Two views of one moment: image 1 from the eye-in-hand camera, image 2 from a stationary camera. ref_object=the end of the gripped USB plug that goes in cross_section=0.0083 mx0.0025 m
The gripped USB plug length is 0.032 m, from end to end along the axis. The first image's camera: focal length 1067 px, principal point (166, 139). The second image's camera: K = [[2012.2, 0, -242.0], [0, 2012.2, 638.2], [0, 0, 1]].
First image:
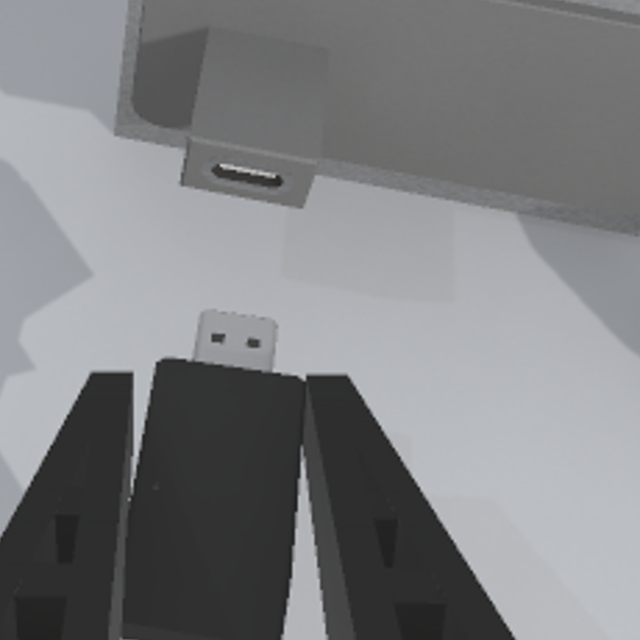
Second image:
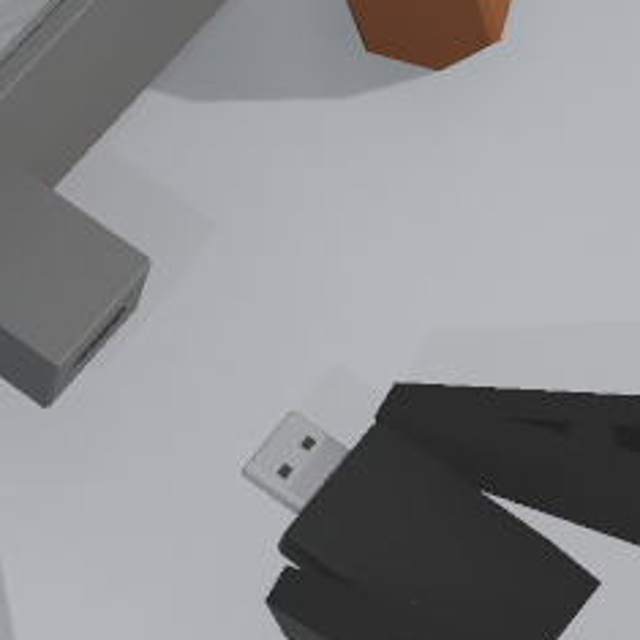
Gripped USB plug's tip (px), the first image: (238, 319)
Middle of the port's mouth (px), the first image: (247, 175)
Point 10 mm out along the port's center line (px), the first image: (237, 245)
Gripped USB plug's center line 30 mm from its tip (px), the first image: (199, 613)
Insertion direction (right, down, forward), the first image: [0.16, -0.75, 0.64]
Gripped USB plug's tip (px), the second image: (266, 441)
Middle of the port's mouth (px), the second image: (99, 336)
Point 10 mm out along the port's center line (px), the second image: (181, 395)
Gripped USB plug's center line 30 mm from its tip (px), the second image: (527, 629)
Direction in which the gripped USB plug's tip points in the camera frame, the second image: [-0.76, -0.61, 0.23]
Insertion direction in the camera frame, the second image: [-0.76, -0.61, 0.23]
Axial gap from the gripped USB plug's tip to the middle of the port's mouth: 19 mm
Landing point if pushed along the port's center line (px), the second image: (107, 327)
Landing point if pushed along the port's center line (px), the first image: (257, 176)
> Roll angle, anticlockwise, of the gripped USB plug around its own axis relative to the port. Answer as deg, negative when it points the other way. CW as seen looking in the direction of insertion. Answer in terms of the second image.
6
